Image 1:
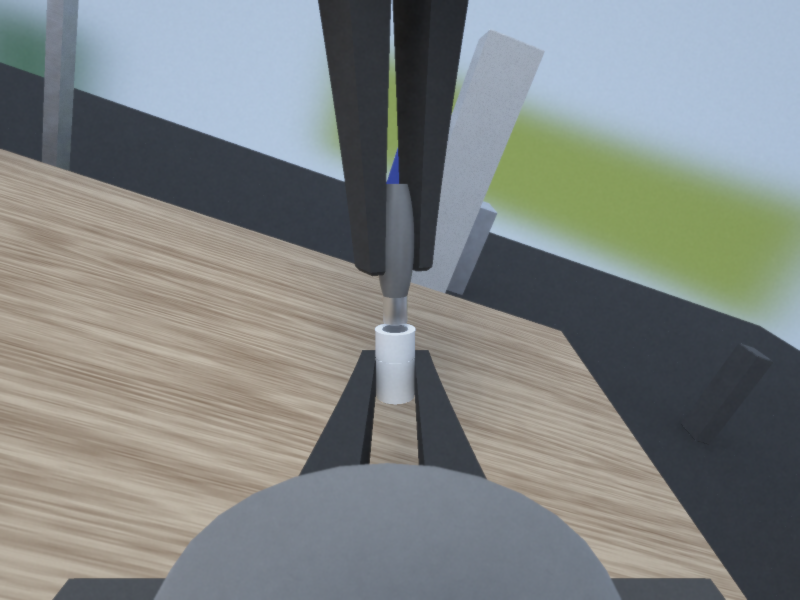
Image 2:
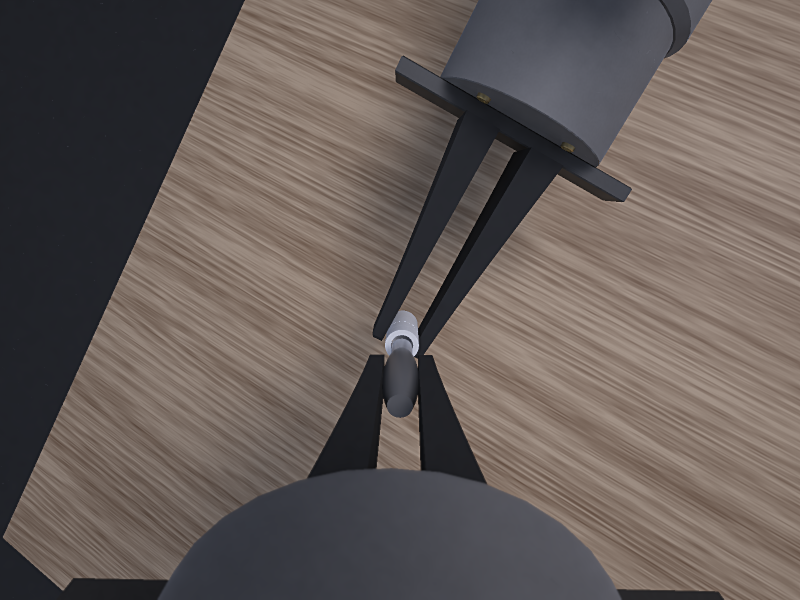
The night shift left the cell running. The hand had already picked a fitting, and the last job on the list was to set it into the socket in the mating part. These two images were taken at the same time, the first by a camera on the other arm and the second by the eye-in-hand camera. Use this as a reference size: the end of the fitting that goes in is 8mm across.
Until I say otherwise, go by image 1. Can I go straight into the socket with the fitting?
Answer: Yes. It's lined up and straight, so guide it straight in.
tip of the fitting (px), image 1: (395, 321)
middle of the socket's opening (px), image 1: (395, 328)
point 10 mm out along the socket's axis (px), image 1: (395, 299)
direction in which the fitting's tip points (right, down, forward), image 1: [0.00, 0.97, 0.25]
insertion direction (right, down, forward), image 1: [0.00, 0.97, 0.25]
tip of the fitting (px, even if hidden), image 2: (401, 348)
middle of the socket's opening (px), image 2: (401, 345)
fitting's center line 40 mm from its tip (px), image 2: (400, 399)
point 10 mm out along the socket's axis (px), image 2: (401, 356)
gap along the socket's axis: 2.3 mm
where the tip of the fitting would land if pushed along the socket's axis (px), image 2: (401, 345)
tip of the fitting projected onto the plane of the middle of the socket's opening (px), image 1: (395, 328)
